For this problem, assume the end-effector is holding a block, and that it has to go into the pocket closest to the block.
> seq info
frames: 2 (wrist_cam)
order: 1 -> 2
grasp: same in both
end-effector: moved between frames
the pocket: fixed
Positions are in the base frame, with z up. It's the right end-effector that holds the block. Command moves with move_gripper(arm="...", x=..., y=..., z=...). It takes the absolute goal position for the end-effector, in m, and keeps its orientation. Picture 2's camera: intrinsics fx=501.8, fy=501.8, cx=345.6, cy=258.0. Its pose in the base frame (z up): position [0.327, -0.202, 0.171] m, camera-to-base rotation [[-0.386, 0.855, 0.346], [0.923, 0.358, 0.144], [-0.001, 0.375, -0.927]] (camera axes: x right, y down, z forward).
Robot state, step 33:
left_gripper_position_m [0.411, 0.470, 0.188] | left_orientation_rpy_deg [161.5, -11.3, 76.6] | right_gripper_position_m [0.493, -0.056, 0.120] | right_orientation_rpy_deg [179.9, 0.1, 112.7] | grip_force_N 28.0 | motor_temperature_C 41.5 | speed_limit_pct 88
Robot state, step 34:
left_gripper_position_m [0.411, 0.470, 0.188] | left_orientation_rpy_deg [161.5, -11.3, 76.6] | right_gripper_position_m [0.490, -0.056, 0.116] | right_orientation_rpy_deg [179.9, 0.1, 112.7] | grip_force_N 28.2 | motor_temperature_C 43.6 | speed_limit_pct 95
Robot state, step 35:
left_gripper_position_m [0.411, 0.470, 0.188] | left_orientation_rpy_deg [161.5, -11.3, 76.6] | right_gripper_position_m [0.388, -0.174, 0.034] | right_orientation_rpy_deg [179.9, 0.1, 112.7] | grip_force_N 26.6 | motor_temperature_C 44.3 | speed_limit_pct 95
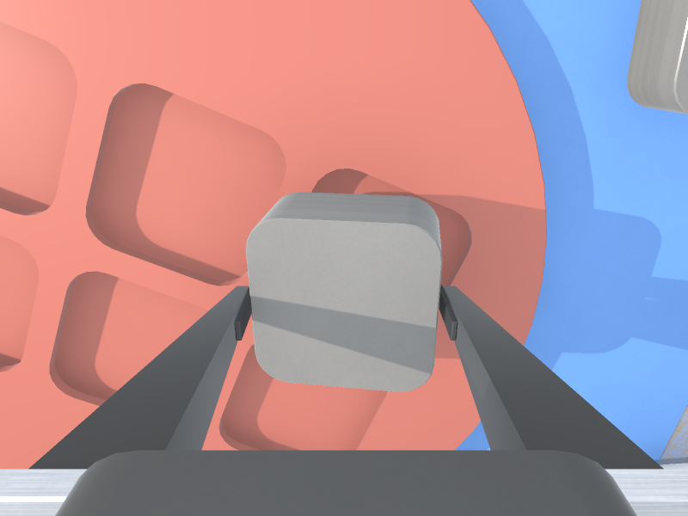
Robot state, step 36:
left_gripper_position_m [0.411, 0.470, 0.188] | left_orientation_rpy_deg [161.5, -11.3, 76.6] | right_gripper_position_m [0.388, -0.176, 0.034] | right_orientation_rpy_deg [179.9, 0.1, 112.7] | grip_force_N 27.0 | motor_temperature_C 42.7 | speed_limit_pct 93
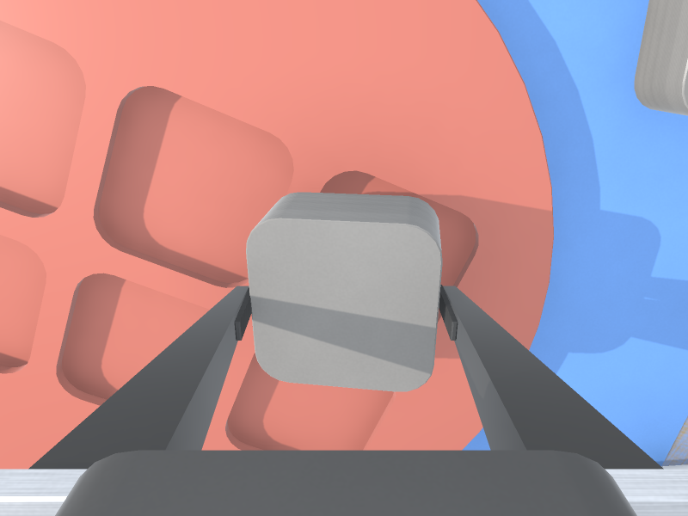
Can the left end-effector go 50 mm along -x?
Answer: move_gripper(arm="left", x=0.361, y=0.470, z=0.188)

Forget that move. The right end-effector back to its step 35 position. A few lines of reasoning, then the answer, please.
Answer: Now at [0.388, -0.176, 0.034]
Move by [0.000, 0.002, 0.000]
x: 0.388 + 0.000 = 0.388
y: -0.176 + 0.002 = -0.174
z: 0.034 + 0.000 = 0.034
Answer: move_gripper(arm="right", x=0.388, y=-0.174, z=0.034)
